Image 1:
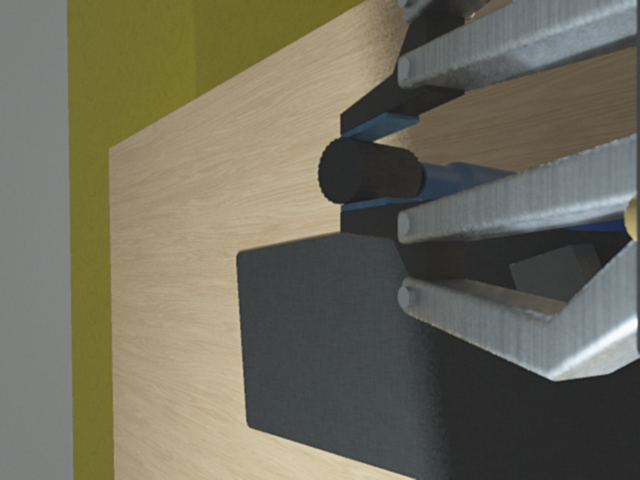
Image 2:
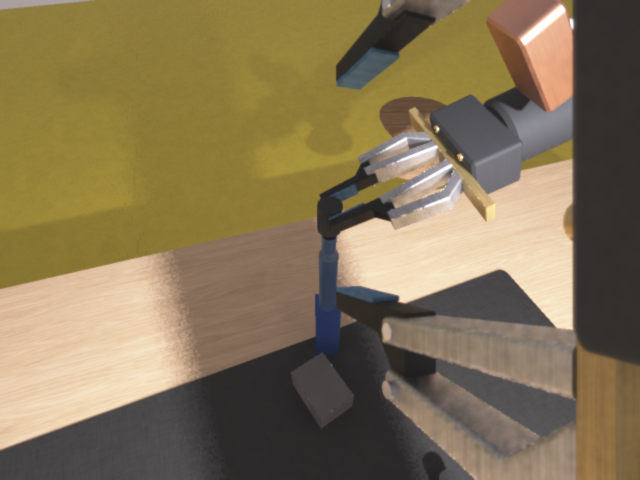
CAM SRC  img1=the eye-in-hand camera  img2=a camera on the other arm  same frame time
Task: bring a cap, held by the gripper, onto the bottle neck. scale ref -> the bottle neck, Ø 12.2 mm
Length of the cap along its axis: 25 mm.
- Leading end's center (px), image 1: (397, 178)
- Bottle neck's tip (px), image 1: (411, 179)
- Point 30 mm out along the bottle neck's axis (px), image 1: (344, 170)
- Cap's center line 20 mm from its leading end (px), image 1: (352, 172)
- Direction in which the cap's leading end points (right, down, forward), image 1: [0.75, 0.00, 0.66]
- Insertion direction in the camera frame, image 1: [0.75, 0.00, 0.66]
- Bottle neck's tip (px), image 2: (329, 234)
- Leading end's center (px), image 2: (329, 228)
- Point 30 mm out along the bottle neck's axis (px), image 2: (329, 206)
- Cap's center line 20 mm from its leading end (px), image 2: (329, 209)
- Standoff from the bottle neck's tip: 6.9 mm
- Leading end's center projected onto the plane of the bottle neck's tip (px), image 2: (329, 234)
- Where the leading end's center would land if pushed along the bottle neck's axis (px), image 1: (411, 180)
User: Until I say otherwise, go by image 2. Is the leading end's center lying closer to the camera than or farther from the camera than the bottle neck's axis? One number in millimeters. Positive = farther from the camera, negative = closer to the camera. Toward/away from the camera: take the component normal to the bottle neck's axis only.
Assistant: -0.1
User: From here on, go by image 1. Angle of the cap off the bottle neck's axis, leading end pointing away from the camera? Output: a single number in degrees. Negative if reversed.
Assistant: 0
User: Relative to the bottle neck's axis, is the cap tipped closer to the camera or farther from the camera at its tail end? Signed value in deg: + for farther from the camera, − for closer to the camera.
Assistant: 0
